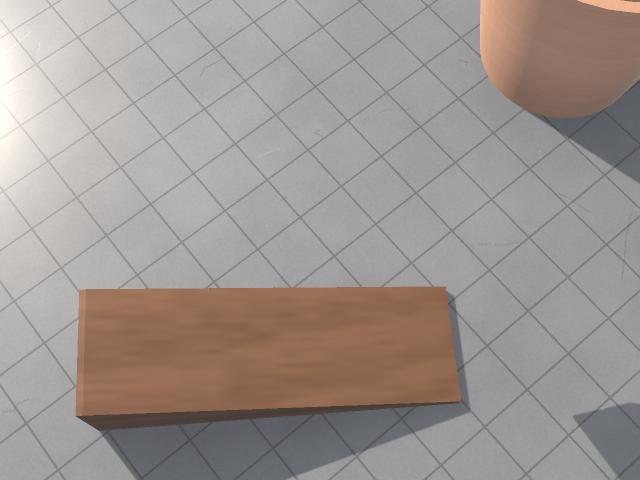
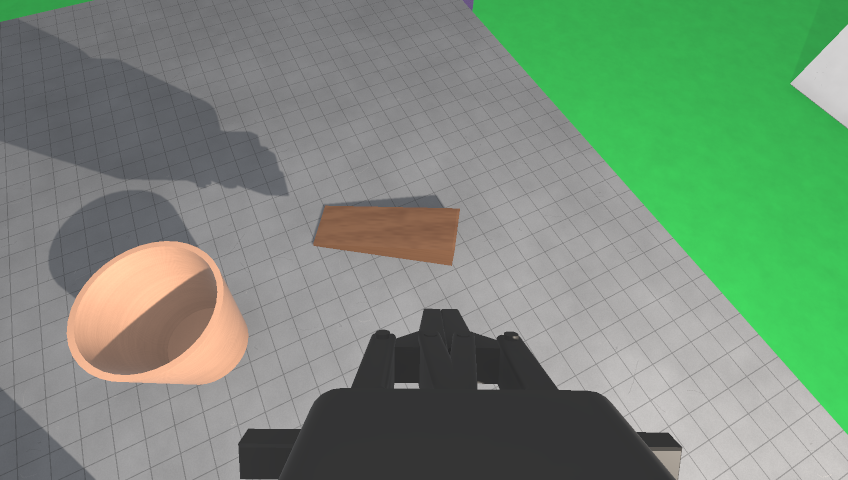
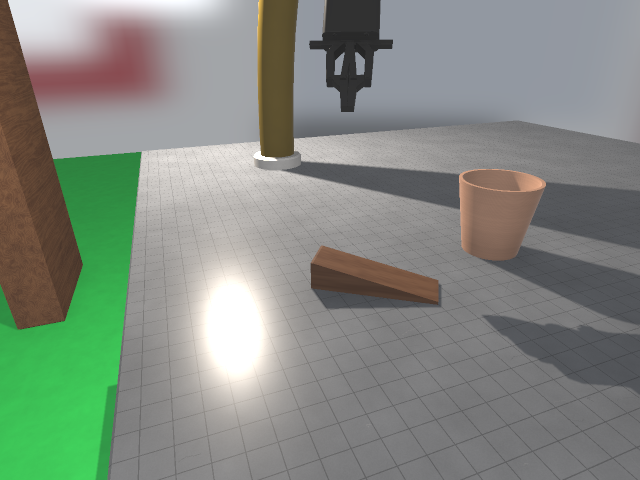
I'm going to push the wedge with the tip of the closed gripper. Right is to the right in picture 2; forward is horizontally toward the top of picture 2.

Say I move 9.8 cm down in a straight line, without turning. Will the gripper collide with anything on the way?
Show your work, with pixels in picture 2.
Path of the gripper's tip: [440, 323] to [431, 373]
Height above the table: 14.3 cm to 4.5 cm
Nothing is in the way.
Answer: No.
